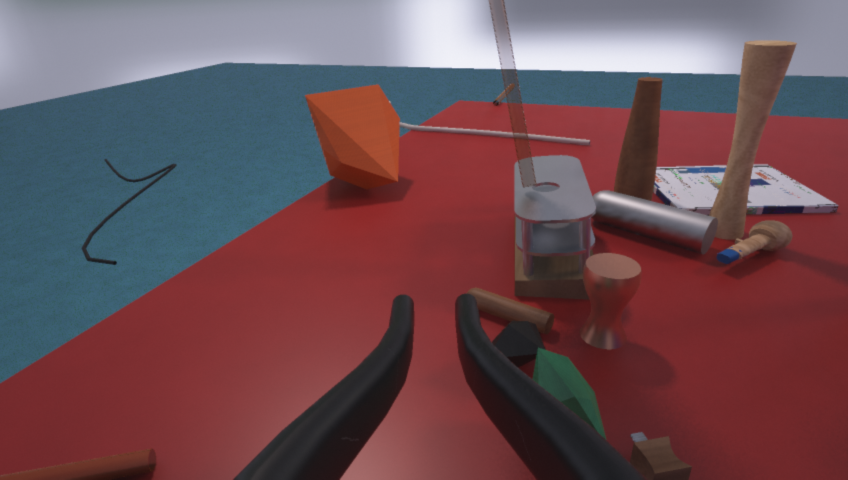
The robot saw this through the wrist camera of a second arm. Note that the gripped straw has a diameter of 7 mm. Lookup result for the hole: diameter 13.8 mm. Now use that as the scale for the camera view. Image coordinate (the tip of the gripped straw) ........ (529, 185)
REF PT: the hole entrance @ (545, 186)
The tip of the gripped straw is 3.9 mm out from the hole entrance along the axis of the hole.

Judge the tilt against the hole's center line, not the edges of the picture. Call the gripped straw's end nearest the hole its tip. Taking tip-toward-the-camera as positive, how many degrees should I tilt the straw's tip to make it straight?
-14 degrees
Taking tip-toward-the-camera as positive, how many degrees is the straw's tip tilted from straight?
14 degrees
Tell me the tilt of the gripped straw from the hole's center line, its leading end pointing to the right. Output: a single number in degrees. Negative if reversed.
8
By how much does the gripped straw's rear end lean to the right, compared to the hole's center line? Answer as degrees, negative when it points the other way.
-8
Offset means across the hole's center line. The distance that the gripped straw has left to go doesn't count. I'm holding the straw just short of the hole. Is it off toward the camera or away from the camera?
It's off toward the camera.
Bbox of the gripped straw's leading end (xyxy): [522, 184, 536, 187]
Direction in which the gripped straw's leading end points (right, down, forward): [0.21, 0.96, 0.18]
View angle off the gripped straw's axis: 83°
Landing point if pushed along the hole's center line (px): (529, 192)
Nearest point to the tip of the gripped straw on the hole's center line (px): (545, 179)
